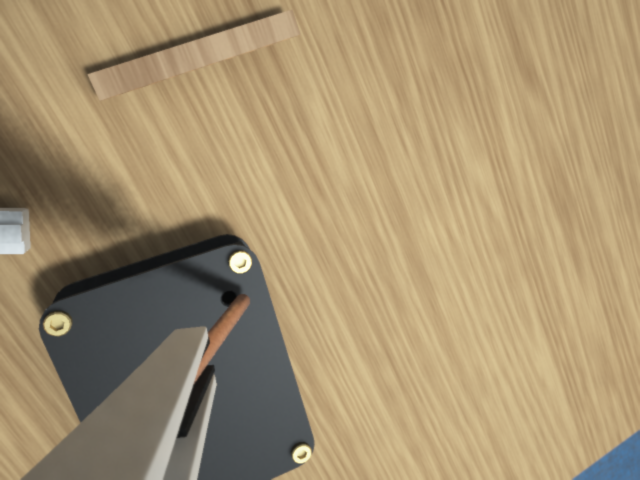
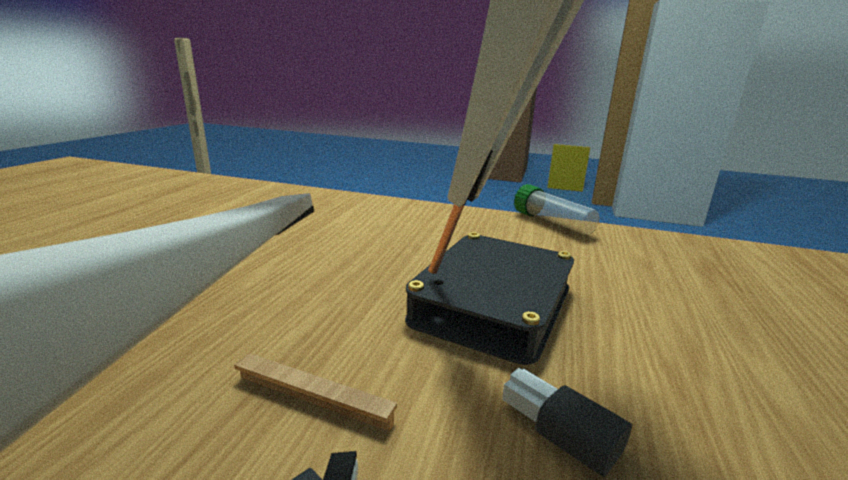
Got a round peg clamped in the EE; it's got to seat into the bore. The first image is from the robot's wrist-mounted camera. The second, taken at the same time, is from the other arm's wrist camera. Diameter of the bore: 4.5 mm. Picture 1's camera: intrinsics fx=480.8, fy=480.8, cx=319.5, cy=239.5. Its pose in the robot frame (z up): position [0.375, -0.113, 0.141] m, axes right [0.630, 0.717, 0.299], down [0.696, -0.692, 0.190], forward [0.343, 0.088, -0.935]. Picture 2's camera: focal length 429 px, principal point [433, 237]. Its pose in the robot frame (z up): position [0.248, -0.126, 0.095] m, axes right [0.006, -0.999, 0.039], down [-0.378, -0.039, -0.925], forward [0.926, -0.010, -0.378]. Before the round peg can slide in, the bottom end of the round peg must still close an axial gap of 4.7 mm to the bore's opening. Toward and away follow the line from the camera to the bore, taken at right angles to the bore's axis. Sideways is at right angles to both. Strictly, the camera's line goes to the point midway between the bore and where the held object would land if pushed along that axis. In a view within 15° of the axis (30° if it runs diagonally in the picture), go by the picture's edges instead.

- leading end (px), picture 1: [243, 300]
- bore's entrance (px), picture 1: [229, 298]
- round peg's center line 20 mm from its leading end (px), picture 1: [225, 324]
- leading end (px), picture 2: [432, 270]
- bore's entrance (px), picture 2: [438, 282]
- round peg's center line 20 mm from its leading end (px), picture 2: [446, 237]
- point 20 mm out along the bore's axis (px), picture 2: [440, 241]
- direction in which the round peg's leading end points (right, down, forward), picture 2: [-0.28, 0.75, 0.59]
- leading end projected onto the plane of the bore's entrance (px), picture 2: [432, 280]
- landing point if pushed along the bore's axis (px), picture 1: [240, 296]
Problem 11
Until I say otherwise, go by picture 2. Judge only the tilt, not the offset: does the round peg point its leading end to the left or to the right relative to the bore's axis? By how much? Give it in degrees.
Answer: 15° left
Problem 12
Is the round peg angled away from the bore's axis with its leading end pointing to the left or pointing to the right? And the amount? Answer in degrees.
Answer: 15° left
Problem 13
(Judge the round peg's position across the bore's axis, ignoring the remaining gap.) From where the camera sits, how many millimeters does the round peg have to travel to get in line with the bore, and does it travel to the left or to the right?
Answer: 3 mm, to the right
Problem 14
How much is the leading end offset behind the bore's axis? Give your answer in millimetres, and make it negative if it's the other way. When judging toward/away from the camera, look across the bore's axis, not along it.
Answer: 2
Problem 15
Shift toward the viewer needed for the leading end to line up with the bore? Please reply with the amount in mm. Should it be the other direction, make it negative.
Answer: 2
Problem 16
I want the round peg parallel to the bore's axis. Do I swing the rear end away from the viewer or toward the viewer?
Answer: away
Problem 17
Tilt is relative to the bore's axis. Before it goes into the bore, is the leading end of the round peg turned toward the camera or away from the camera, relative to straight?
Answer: away
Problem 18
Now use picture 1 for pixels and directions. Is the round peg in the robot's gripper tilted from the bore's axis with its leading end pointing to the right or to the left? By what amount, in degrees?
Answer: 19° right
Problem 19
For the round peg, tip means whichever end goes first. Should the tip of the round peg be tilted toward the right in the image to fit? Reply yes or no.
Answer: no
